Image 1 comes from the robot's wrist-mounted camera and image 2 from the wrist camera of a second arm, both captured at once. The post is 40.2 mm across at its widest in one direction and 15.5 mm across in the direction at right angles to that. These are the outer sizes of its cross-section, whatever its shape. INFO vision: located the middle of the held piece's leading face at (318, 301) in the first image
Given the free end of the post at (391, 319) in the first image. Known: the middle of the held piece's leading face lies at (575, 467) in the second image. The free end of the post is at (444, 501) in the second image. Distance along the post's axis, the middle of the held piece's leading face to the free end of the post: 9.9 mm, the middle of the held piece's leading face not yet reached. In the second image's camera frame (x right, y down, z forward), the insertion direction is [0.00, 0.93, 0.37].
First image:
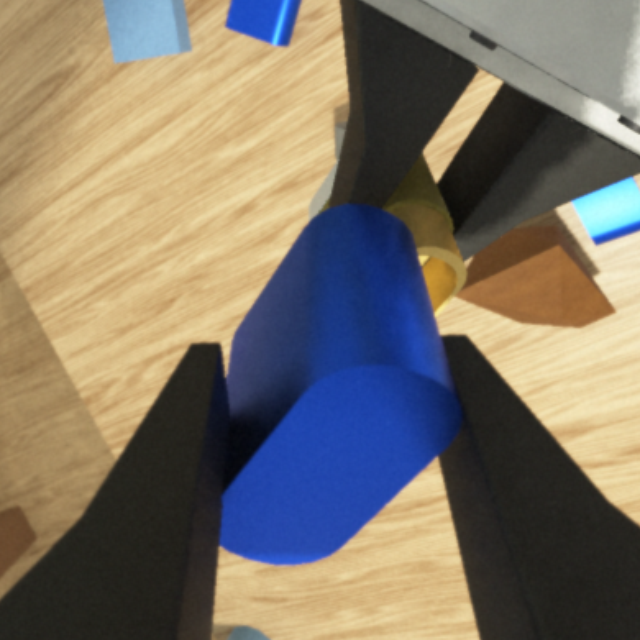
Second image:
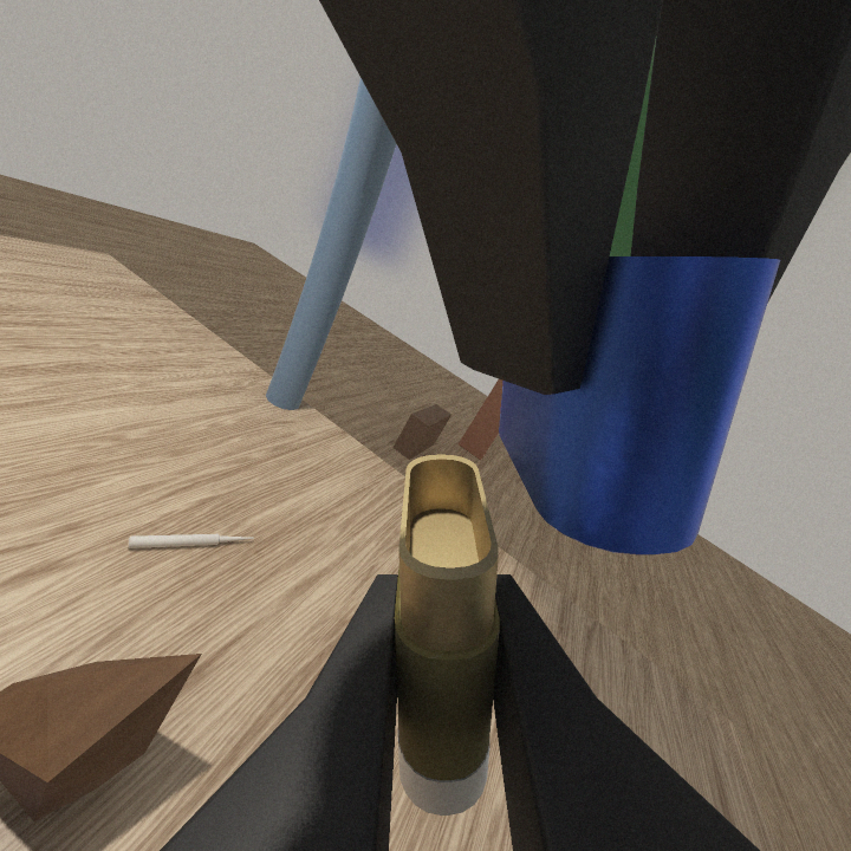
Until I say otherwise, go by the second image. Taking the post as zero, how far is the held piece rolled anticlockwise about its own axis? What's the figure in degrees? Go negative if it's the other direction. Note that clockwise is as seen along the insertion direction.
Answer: 1

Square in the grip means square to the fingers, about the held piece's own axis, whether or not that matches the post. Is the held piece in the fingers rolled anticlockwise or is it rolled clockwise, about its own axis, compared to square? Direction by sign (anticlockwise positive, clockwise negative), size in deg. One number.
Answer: -29

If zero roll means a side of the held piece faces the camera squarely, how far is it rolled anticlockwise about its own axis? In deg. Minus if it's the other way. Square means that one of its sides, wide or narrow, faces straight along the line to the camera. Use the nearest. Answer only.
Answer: 24

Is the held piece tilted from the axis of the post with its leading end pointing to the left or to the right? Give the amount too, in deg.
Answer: 1° left

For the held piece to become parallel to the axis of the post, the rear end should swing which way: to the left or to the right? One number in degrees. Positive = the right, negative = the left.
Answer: -1

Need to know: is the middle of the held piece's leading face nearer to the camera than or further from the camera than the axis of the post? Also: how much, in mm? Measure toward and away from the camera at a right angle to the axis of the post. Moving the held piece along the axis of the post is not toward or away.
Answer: 1 mm nearer

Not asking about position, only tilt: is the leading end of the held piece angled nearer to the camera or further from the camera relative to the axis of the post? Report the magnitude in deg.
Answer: 1° nearer

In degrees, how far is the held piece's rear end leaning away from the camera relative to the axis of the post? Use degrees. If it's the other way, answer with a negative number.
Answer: 1
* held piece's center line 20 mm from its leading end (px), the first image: (322, 400)
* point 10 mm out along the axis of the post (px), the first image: (400, 359)
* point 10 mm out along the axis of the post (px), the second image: (445, 453)
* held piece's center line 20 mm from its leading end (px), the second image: (595, 345)
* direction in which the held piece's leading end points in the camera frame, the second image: [-0.02, 0.94, 0.35]
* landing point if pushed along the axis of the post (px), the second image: (567, 518)
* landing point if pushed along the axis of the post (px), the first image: (316, 263)
